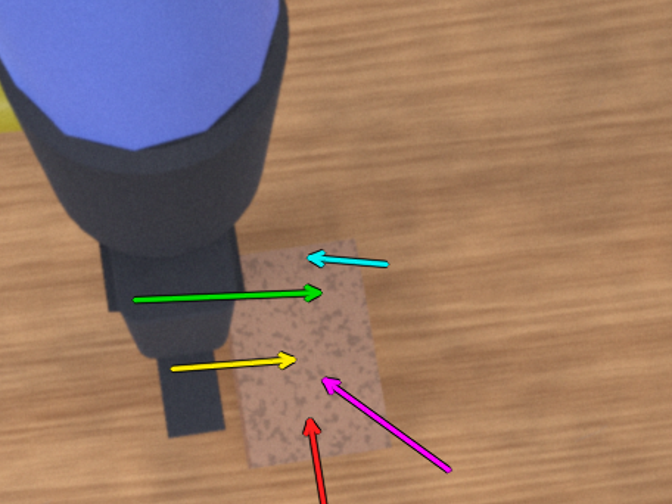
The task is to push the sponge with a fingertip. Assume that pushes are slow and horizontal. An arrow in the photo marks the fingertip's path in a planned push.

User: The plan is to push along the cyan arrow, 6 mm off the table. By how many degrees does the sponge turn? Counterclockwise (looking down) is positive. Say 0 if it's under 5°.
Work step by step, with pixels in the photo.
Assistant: The push goes from [386, 264] to [310, 257].
In the photo, it goes mostly left.
The center of mass is at [300, 356].
The push's line passes above the center of mass.
Pushing left, above the center of mass, turns it counterclockwise.
Answer: 22
